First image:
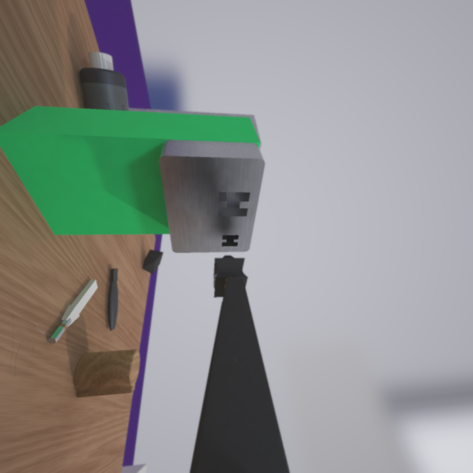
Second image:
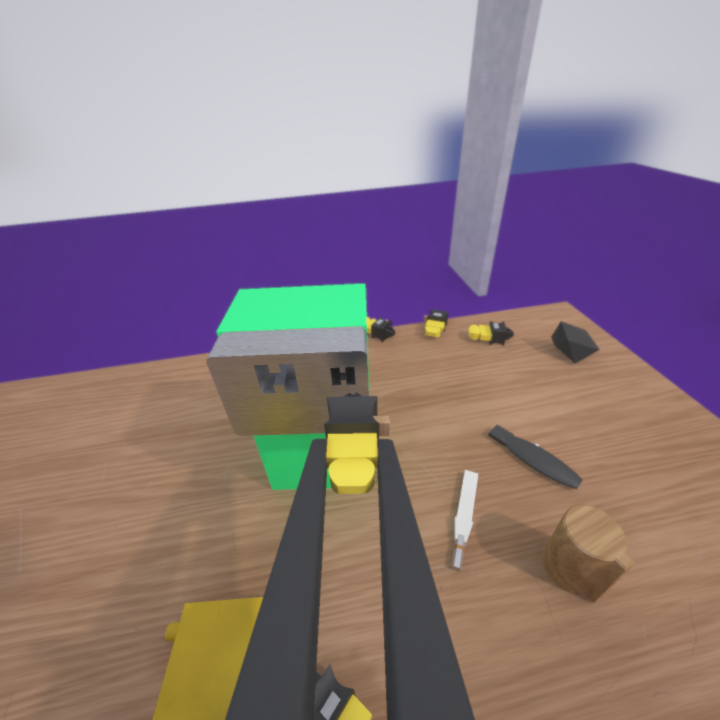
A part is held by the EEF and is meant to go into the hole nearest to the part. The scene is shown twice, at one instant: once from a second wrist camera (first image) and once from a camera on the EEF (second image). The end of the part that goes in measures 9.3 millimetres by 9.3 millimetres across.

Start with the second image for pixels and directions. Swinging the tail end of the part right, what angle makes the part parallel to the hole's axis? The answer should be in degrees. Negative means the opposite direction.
0
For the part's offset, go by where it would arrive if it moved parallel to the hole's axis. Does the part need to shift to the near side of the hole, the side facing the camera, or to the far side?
near
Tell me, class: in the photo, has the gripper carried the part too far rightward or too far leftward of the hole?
It has carried it too far rightward.
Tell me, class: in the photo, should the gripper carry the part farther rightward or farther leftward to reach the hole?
It should carry it farther leftward.
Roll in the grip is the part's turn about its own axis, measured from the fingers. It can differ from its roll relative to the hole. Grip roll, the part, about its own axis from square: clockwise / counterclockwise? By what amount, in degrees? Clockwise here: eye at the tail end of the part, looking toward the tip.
counterclockwise, 3°
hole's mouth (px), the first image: (230, 240)
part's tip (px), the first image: (227, 257)
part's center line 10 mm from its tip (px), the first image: (228, 269)
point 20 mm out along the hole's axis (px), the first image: (232, 265)
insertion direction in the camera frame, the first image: [-0.09, -0.68, 0.72]
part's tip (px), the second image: (353, 395)
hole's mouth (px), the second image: (343, 376)
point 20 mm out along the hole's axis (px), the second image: (341, 410)
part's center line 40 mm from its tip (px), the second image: (351, 481)
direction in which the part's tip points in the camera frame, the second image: [0.00, -0.61, 0.79]
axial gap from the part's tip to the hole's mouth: 10.1 mm
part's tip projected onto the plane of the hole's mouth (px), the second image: (353, 379)
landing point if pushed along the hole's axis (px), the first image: (226, 245)
